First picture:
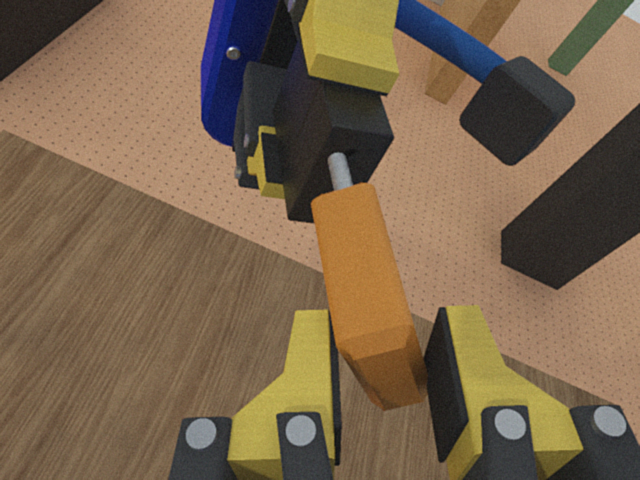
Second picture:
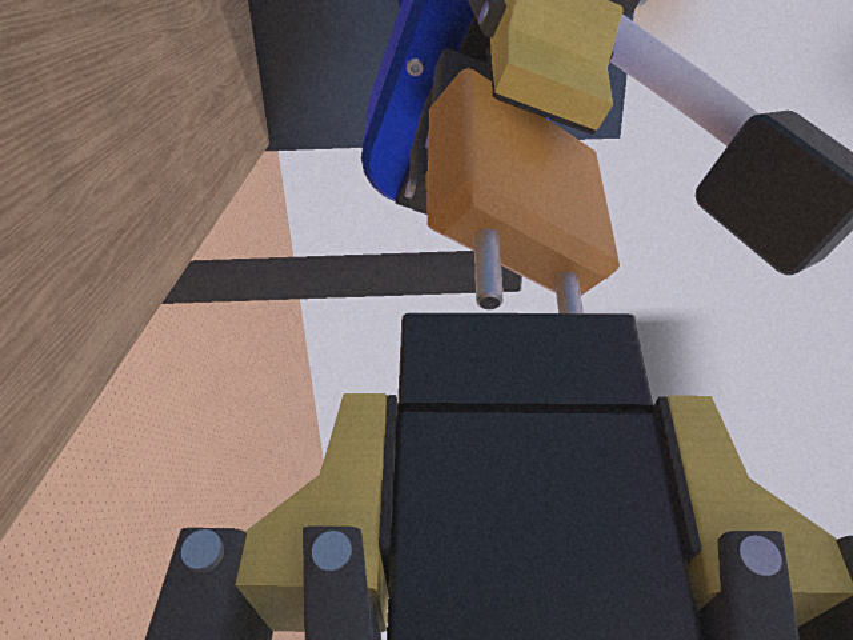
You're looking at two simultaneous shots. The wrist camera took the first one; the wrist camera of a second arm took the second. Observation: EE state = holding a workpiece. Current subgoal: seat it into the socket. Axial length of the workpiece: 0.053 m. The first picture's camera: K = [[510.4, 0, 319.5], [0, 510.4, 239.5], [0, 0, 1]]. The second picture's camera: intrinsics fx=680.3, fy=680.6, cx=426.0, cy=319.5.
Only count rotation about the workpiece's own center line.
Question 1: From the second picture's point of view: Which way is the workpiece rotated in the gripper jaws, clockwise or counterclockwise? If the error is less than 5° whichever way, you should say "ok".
Clockwise
